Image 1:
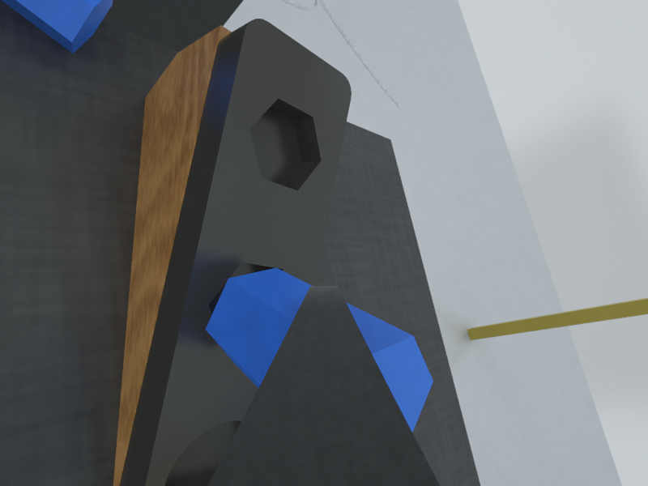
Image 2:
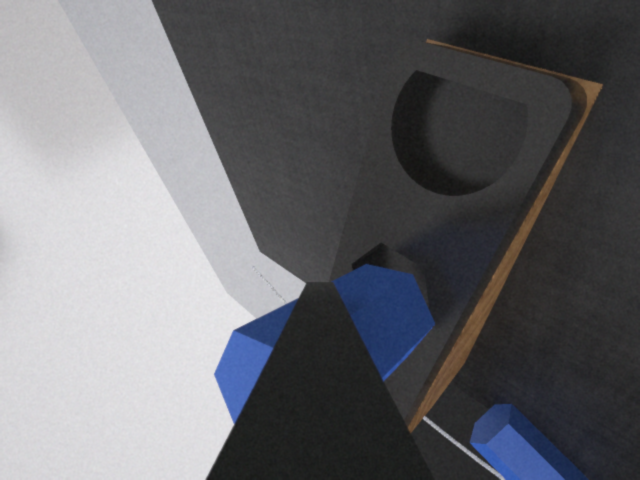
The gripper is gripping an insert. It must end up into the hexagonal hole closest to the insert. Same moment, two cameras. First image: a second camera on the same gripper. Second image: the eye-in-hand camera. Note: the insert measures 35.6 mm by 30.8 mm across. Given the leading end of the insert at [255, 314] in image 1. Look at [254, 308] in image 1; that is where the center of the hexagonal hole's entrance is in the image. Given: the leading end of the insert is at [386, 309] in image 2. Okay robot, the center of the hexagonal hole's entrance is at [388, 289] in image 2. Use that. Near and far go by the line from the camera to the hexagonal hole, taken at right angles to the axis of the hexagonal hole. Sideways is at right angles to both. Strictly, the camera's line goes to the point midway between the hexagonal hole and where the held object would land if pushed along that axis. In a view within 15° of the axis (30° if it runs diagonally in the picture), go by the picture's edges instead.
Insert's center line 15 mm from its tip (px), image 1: [277, 331]
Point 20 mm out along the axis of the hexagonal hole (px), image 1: [285, 321]
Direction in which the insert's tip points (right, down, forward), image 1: [-0.60, -0.20, 0.77]
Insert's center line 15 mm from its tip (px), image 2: [365, 325]
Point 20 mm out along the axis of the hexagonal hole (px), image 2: [357, 310]
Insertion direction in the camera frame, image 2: [0.67, -0.27, 0.69]
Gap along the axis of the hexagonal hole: 11.0 mm
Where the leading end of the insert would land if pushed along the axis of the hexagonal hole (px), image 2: [402, 298]
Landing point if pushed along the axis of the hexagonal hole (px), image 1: [239, 307]
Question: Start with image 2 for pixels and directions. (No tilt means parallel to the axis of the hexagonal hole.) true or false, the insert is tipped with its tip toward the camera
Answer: false
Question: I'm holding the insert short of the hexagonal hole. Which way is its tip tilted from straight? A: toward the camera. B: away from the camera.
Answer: B
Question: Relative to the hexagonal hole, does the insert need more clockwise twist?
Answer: Yes.
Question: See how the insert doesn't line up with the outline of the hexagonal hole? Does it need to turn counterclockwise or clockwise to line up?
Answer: clockwise
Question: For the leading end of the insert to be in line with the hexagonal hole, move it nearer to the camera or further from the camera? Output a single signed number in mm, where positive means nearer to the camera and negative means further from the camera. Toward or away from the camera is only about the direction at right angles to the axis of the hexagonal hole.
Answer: -3.1
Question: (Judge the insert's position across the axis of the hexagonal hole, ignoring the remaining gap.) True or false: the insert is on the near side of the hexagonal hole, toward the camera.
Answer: True
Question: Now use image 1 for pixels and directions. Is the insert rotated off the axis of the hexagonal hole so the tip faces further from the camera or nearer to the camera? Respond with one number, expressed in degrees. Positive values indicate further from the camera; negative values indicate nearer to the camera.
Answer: 1.4
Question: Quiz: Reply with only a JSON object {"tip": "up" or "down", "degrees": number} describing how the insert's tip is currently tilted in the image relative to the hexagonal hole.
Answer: {"tip": "up", "degrees": 7.3}
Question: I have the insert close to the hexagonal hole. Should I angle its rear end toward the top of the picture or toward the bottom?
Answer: Top
